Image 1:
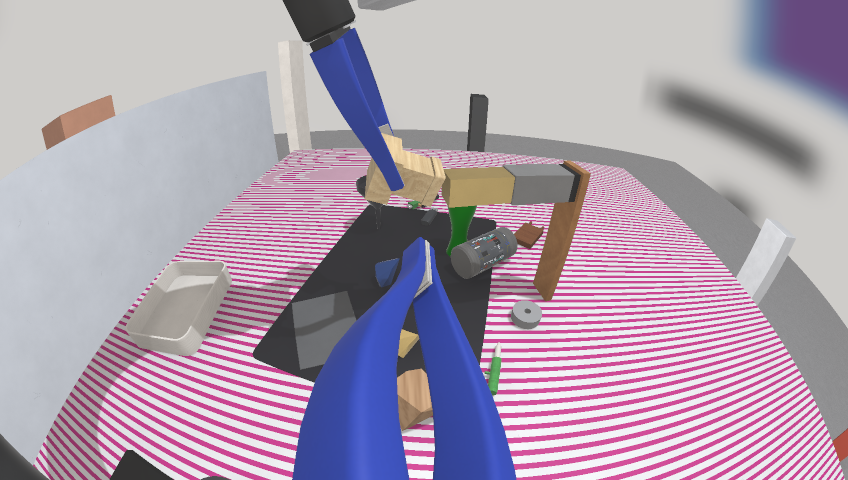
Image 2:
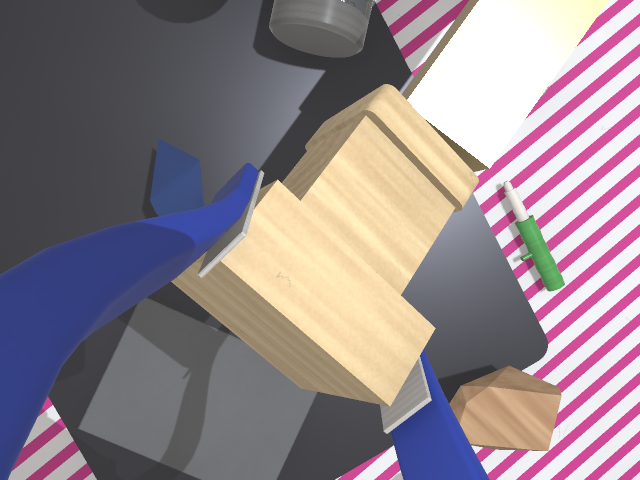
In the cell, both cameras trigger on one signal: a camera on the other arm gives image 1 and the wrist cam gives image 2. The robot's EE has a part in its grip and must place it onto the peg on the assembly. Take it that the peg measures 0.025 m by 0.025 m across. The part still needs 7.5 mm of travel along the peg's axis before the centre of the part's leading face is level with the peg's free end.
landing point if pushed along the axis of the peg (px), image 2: [414, 126]
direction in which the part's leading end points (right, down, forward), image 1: [0.92, 0.21, 0.32]
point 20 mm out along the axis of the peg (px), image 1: [422, 189]
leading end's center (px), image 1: [435, 182]
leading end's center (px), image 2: [396, 150]
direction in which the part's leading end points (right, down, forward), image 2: [0.54, -0.75, 0.39]
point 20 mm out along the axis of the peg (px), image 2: [385, 207]

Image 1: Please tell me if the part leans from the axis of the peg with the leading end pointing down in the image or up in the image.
down

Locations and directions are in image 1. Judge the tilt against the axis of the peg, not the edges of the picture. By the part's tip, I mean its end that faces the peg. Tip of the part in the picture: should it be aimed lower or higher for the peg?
higher
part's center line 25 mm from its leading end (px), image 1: [408, 174]
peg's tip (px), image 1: [445, 187]
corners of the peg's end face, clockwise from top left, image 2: [381, 121], [404, 103], [489, 168], [454, 176]
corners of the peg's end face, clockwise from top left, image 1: [442, 169], [450, 180], [449, 207], [441, 194]

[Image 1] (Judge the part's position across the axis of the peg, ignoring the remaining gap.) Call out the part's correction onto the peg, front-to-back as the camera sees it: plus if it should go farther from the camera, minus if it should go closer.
-5 mm

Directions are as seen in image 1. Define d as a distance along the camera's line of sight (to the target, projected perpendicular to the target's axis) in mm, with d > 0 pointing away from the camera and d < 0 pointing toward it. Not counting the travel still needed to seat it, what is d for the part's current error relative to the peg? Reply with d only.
5
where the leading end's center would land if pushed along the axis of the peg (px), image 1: [443, 182]
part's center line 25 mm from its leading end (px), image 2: [343, 225]
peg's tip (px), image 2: [431, 143]

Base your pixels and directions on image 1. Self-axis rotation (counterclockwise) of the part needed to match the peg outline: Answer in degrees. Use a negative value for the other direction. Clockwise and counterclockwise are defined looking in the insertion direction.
12

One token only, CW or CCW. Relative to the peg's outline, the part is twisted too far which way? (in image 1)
CW

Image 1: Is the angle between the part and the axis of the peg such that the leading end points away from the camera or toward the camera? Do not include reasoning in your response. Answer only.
away

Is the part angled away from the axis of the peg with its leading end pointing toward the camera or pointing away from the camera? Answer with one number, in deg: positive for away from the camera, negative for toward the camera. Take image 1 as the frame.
7

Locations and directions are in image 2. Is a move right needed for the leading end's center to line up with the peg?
yes
